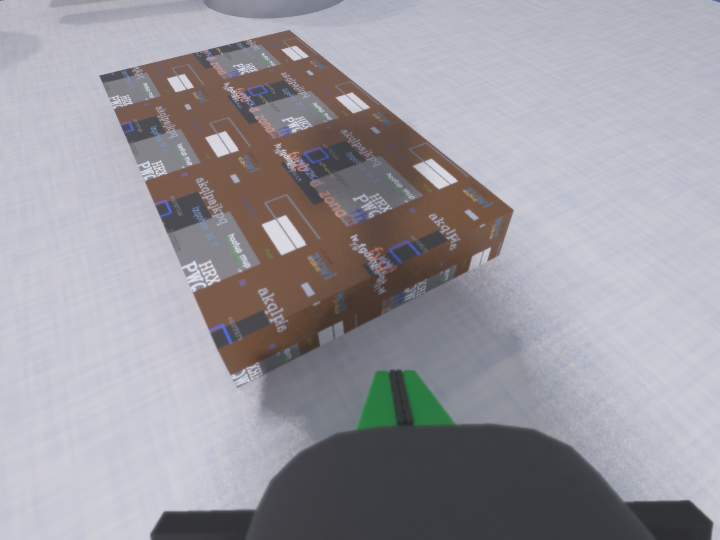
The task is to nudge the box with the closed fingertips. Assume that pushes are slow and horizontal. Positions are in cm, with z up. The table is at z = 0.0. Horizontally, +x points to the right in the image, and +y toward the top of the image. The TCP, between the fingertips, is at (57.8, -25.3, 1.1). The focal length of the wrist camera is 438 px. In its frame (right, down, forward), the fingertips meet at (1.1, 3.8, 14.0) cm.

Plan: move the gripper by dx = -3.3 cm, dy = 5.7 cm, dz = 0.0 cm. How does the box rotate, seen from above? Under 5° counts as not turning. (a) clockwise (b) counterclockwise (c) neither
c
